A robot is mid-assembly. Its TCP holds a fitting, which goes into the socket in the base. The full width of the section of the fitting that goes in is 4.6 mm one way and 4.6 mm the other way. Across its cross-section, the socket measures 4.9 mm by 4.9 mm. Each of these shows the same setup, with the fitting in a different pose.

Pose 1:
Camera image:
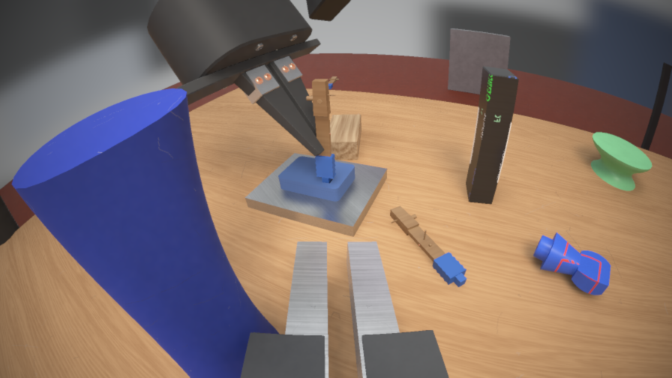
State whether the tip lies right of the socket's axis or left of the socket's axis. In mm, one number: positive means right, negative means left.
-1.1
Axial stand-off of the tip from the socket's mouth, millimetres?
0.2 mm

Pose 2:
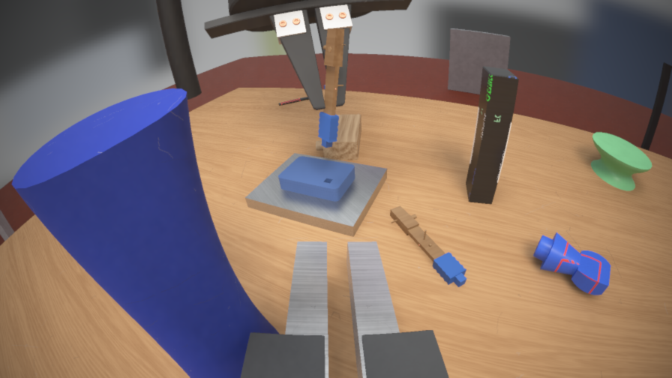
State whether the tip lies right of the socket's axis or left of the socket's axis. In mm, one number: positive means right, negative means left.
+1.4
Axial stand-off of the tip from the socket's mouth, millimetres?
30.0 mm

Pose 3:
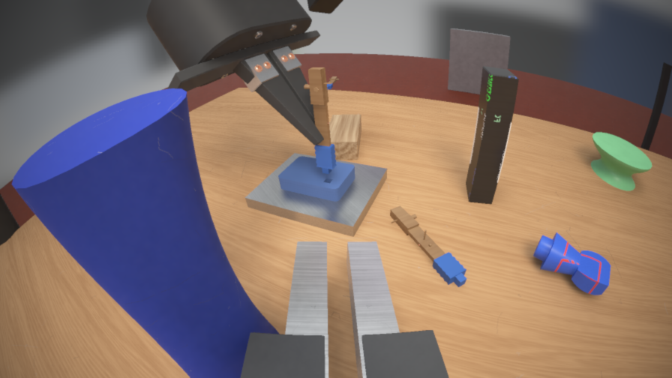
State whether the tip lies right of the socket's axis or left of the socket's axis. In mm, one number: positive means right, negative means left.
0.0
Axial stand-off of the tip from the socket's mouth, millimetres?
7.0 mm

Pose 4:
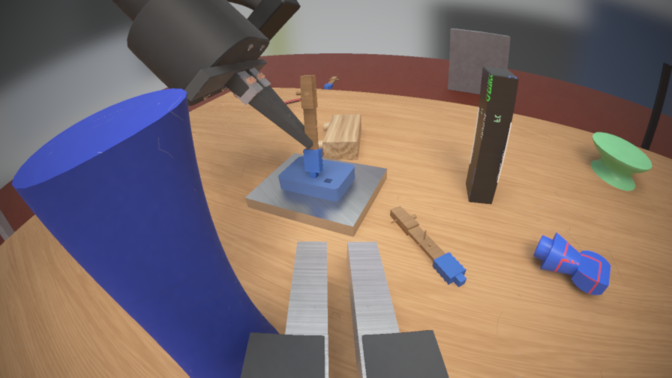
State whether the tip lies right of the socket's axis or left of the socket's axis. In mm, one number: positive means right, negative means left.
-8.9
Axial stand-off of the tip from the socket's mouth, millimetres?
0.6 mm

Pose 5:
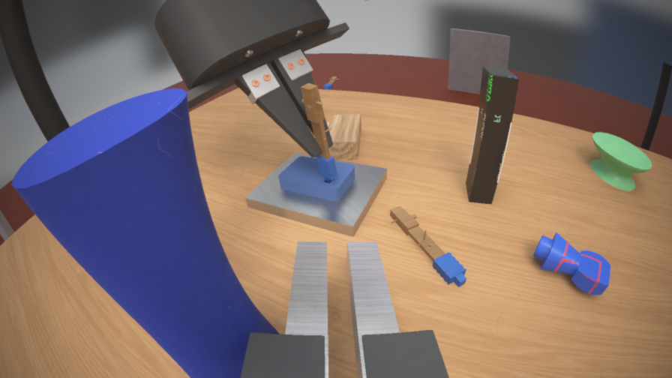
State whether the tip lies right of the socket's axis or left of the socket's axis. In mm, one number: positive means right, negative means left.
+1.4
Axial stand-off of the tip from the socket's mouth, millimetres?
0.6 mm

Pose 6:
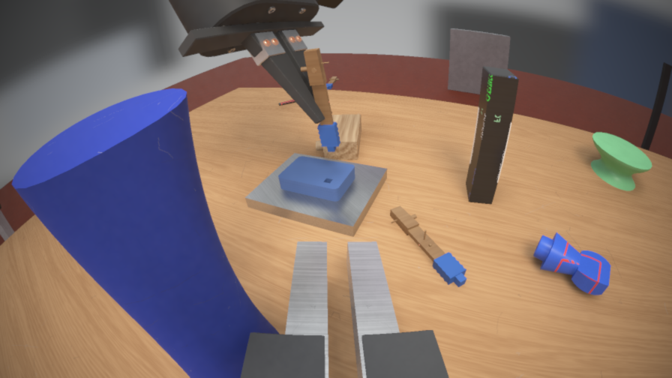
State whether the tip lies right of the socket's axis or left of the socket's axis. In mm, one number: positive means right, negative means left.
+4.7
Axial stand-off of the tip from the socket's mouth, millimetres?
17.8 mm

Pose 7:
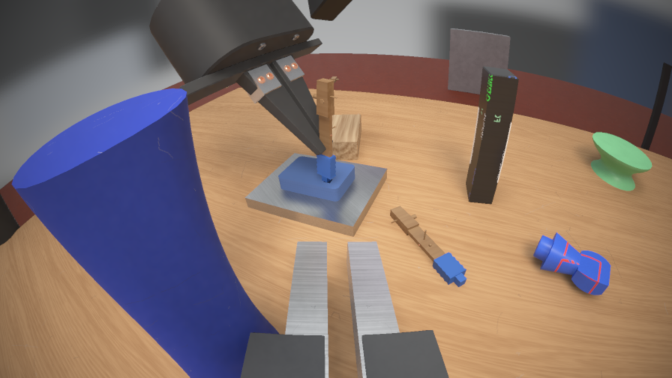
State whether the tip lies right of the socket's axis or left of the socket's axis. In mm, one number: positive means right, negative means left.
-1.1
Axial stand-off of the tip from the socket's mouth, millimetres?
0.4 mm

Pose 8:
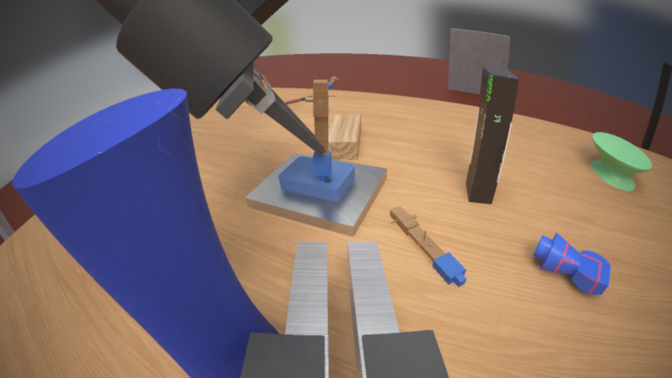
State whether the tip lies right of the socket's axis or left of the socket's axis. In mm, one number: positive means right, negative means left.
-3.4
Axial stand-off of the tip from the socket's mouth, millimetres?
0.5 mm
